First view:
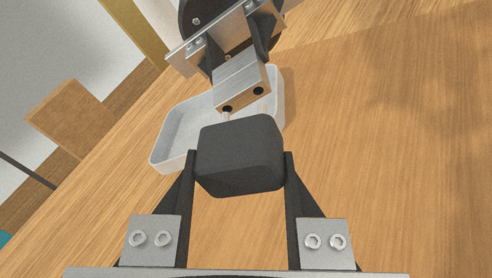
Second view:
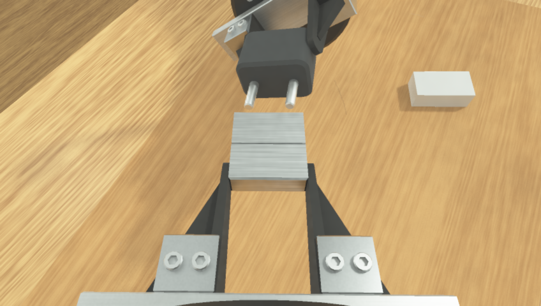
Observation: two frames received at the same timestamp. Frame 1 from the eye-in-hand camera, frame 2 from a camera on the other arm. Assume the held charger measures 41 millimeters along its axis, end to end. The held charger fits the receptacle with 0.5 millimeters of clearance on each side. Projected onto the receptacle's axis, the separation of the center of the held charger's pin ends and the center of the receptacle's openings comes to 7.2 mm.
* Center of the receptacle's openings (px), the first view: (242, 100)
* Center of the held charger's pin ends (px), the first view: (243, 109)
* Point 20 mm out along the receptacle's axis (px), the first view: (246, 128)
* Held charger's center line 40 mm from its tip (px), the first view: (238, 181)
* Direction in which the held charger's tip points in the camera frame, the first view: [0.06, -0.78, 0.62]
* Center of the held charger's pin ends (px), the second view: (268, 106)
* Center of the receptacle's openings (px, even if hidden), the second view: (268, 119)
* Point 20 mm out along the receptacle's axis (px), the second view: (268, 87)
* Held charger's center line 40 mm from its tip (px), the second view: (281, 48)
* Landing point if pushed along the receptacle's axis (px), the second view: (268, 119)
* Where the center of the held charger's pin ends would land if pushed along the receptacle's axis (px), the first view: (242, 99)
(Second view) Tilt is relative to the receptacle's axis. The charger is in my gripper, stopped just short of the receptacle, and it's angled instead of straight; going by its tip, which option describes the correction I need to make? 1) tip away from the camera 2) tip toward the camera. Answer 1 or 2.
2
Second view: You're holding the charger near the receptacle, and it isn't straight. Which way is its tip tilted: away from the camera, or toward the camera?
away
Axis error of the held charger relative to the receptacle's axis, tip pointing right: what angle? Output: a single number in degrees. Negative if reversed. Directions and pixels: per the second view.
-9
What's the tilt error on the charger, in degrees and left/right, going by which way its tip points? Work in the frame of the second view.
9° left
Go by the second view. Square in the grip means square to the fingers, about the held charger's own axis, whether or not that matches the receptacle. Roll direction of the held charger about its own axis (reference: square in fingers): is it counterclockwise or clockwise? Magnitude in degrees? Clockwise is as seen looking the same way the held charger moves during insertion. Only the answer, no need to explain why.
Counterclockwise, 23 degrees
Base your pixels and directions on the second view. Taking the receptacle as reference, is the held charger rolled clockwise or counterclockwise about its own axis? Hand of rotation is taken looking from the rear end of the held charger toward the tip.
Clockwise
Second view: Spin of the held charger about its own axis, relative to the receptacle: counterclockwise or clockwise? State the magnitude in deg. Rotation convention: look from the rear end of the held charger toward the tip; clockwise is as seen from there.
Clockwise, 12 degrees
